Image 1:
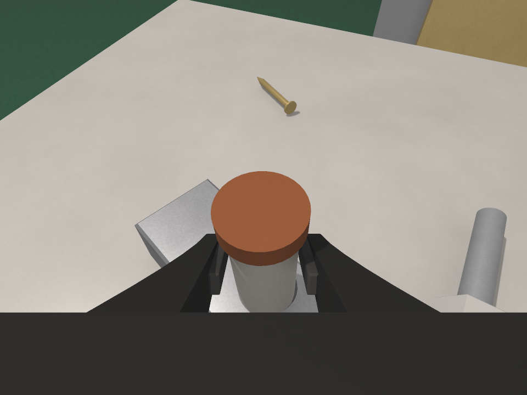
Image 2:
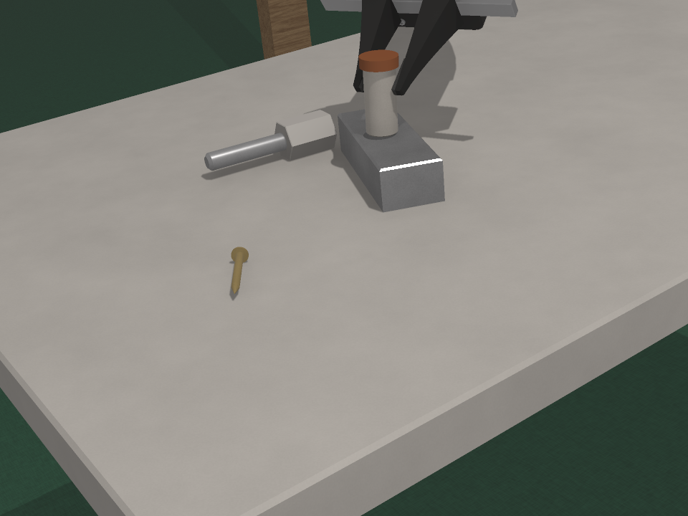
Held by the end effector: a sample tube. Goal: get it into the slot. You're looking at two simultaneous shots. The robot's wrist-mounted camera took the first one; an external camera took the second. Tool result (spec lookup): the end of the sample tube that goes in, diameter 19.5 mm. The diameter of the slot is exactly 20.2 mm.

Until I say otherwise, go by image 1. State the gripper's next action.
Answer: Tilt the sample tube's top 2° to the right, pivoting on its tip. Shift the sample tube 0.8 mm to the right and 1.6 mm away from the viewer. Then guide it straight in.
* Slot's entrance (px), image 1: (268, 285)
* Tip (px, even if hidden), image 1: (266, 289)
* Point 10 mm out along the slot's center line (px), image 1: (269, 273)
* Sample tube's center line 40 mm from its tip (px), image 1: (261, 225)
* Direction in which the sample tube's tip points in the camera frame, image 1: [0.03, 0.62, 0.79]
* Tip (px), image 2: (382, 132)
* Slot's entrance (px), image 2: (379, 134)
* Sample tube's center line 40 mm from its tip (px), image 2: (379, 68)
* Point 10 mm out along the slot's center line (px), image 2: (378, 118)
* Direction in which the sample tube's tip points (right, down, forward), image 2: [0.06, 0.88, 0.47]
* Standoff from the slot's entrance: 0.7 mm
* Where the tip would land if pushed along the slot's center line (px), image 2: (382, 133)
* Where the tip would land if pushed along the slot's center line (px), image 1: (266, 290)

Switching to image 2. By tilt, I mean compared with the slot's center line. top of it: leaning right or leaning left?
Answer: right

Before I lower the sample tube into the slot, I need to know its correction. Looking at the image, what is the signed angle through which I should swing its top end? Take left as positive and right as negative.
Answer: 2°
